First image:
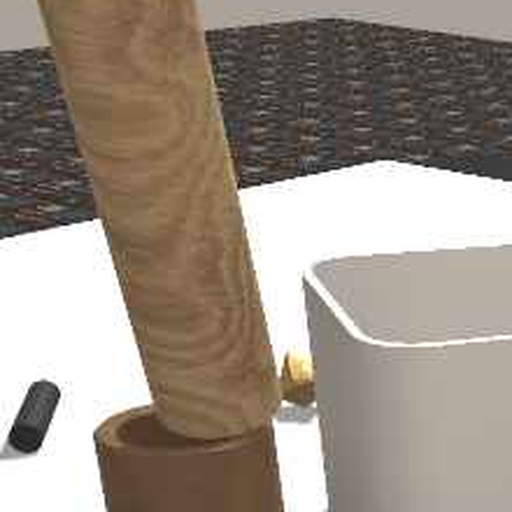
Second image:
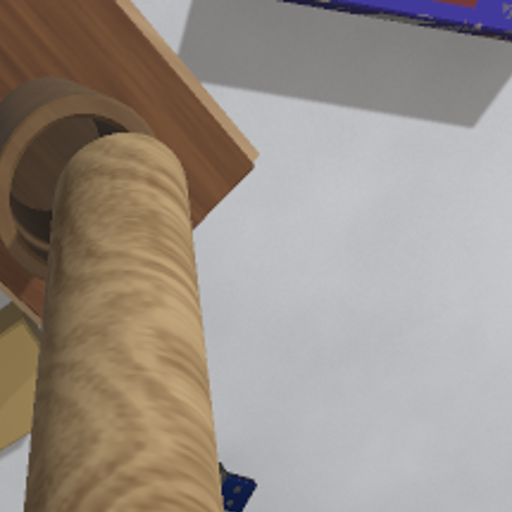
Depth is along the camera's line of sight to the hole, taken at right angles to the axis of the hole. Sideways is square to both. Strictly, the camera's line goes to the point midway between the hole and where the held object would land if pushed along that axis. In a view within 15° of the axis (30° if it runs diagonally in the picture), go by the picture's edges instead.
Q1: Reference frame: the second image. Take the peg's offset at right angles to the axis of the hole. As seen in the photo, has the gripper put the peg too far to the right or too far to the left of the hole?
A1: It has put it too far to the right.

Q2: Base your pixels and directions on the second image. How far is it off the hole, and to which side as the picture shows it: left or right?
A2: 5 mm to the right

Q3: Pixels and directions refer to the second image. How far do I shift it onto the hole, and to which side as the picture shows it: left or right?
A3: 5 mm to the left

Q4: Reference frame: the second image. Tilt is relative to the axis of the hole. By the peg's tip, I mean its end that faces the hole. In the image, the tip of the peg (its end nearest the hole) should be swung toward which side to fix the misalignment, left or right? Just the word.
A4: left

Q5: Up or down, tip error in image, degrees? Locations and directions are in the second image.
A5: Up 18°

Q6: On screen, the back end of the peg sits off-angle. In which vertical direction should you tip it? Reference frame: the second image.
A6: Up
